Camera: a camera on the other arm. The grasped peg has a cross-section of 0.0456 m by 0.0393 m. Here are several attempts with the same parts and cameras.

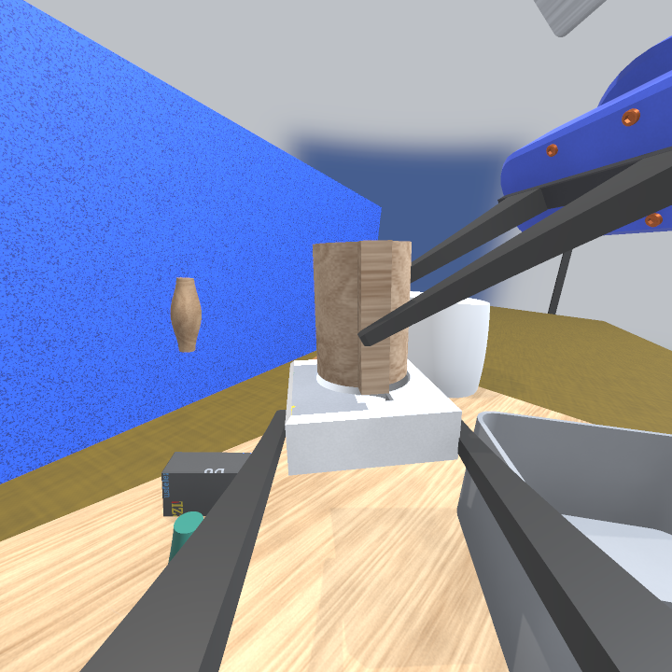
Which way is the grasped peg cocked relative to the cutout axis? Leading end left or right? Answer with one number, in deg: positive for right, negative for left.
0
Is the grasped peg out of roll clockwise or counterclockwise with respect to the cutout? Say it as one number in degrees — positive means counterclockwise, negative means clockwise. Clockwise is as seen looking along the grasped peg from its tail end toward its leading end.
0
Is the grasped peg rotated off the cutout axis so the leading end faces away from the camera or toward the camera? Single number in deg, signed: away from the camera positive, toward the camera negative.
0
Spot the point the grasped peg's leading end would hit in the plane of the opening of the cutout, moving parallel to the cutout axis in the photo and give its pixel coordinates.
[361, 374]
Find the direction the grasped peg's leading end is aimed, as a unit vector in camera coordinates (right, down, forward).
[0.02, 0.97, 0.25]

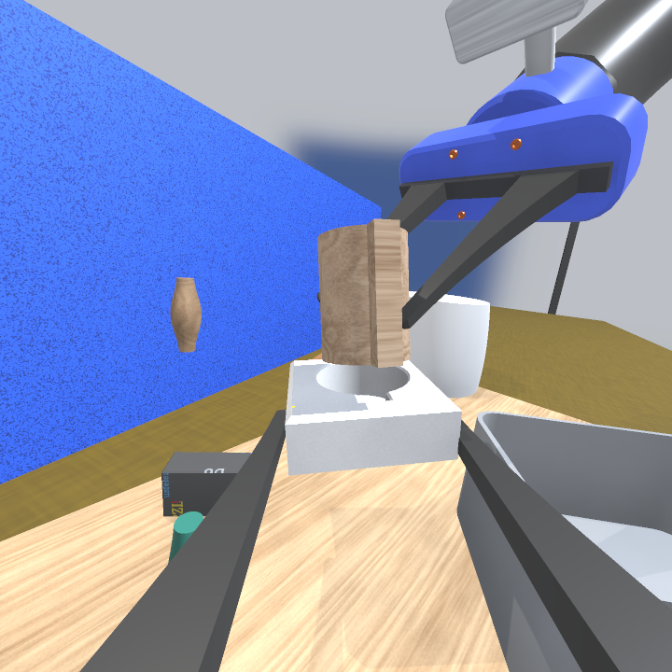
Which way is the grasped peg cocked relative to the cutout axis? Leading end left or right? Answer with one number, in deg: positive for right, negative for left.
2
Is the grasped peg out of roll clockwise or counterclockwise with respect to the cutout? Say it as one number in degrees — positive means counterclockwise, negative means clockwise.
9
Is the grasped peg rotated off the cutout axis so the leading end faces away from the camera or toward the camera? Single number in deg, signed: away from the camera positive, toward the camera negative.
-11
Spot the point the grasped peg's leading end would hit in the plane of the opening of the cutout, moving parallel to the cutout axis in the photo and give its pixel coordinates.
[365, 371]
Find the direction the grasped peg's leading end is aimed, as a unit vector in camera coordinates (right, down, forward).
[0.04, 1.00, 0.06]

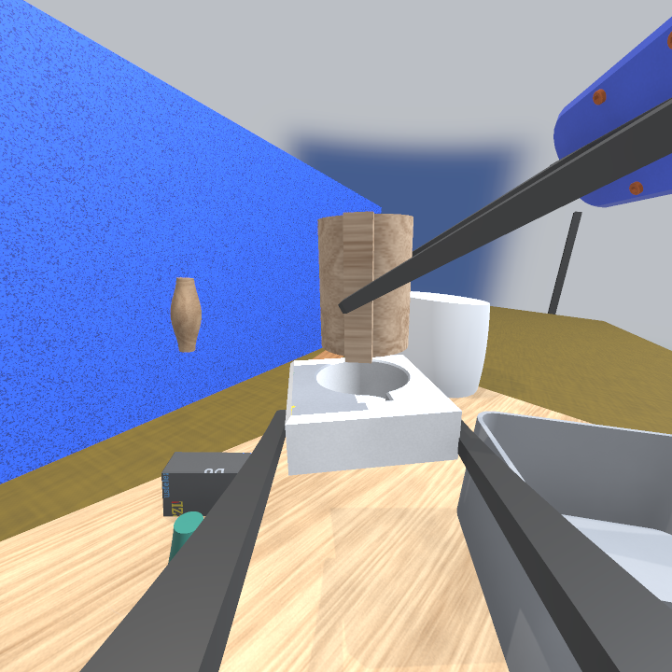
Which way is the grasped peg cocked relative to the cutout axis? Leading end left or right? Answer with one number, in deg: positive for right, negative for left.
0
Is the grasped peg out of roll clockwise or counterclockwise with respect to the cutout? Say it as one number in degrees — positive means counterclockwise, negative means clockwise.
-17
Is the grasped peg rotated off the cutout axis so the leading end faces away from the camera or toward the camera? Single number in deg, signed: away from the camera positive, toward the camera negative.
0
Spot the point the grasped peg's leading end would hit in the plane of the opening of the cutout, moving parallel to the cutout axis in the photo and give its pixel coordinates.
[364, 368]
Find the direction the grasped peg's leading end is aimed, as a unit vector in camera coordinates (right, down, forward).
[0.02, 0.97, 0.26]

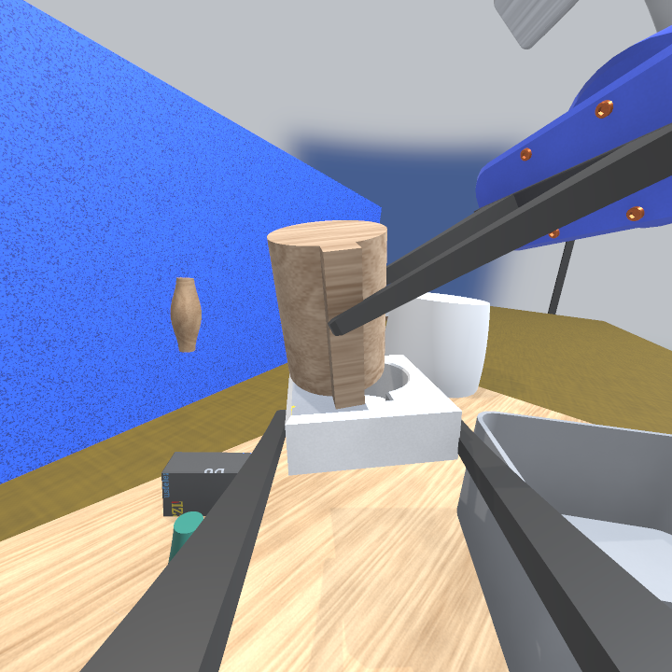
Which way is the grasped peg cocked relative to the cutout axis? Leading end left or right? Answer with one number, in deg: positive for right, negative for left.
2
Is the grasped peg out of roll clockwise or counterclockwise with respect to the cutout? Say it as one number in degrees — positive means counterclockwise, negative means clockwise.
3
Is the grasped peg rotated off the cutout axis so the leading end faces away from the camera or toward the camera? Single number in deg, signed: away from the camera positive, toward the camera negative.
15
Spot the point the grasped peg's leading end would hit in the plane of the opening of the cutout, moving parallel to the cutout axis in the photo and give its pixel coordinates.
[336, 381]
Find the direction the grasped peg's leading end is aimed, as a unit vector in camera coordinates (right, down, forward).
[0.06, 0.87, 0.49]

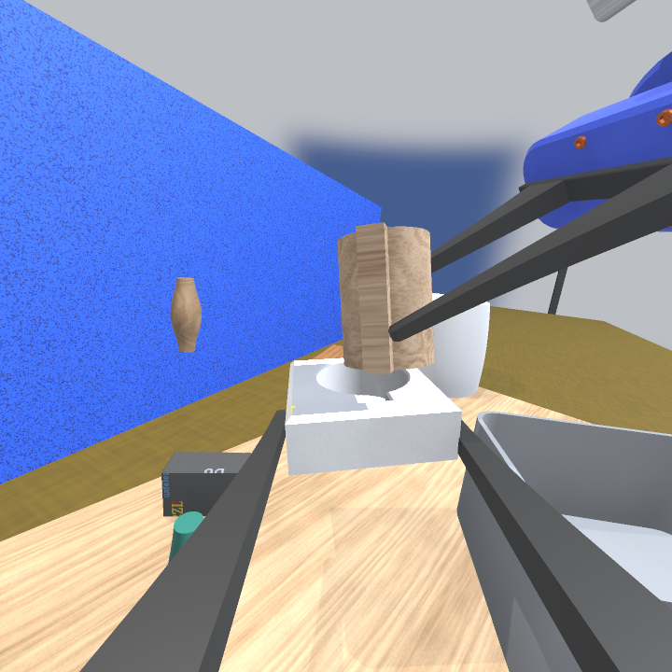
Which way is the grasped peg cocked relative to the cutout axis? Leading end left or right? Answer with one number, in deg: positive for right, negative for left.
3
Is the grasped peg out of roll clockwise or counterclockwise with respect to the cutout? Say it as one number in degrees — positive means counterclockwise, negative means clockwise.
-25
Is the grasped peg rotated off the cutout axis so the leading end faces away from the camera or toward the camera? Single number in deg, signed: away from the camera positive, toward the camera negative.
-10
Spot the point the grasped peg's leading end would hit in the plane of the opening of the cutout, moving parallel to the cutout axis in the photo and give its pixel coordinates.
[387, 372]
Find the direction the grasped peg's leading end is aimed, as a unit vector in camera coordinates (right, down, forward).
[0.06, 1.00, 0.07]

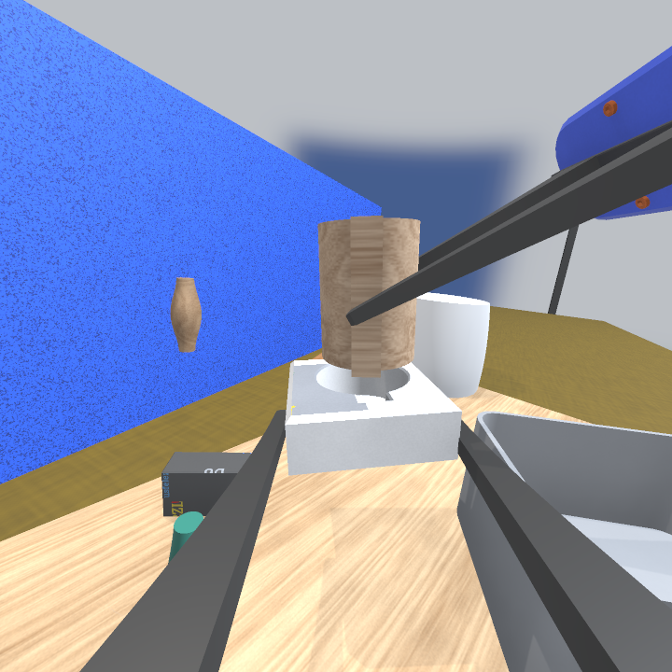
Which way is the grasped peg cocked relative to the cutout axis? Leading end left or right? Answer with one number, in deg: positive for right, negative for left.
0
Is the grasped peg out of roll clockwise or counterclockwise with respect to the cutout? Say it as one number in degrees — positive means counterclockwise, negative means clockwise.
-13
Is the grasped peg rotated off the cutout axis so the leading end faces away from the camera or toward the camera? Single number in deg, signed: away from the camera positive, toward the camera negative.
0
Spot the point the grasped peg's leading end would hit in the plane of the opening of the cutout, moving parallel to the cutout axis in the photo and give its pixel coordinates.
[367, 375]
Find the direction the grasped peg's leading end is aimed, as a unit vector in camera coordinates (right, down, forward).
[0.02, 0.97, 0.25]

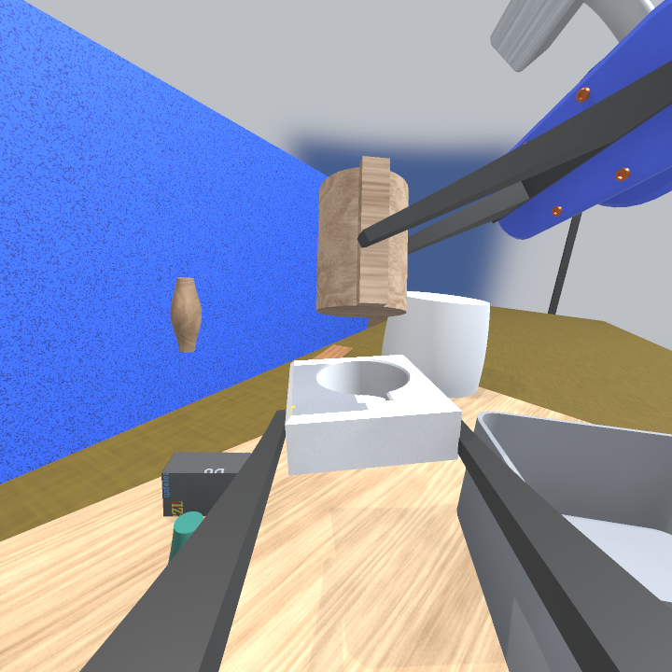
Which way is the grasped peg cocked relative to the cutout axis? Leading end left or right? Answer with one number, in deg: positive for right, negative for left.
-1
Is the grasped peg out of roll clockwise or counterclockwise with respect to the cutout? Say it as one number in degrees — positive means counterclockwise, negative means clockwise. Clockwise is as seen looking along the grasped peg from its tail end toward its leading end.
-1
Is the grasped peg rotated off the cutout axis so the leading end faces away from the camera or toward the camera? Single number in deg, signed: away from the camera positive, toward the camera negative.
-18
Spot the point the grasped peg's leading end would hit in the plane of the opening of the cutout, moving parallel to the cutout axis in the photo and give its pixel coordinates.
[360, 370]
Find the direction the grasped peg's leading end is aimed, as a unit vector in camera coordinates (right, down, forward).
[-0.02, 1.00, -0.05]

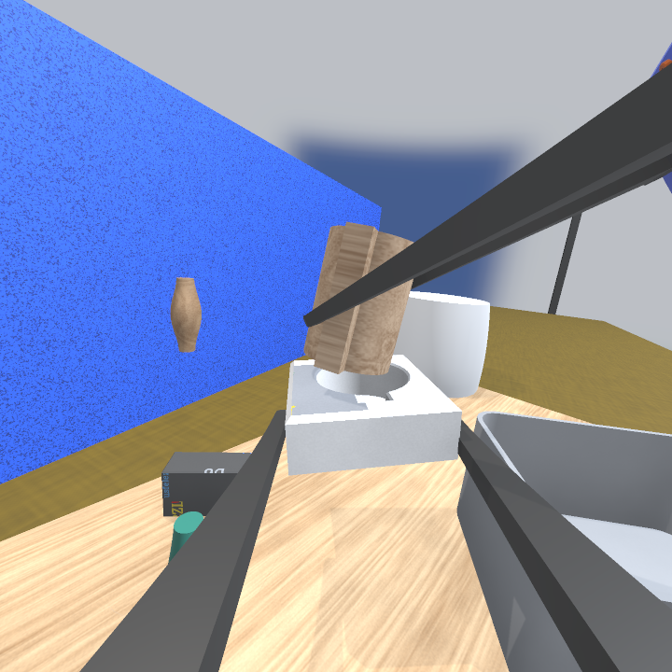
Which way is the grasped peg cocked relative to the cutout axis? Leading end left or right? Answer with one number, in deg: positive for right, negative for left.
-14
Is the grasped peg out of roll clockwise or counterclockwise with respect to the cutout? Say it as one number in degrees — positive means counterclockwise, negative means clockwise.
-26
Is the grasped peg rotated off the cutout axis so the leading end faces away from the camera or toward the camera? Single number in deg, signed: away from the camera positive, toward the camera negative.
-5
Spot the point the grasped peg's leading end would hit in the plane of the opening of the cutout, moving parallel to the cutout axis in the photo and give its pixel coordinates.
[346, 371]
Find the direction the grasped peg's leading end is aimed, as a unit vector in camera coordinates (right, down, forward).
[-0.23, 0.96, 0.17]
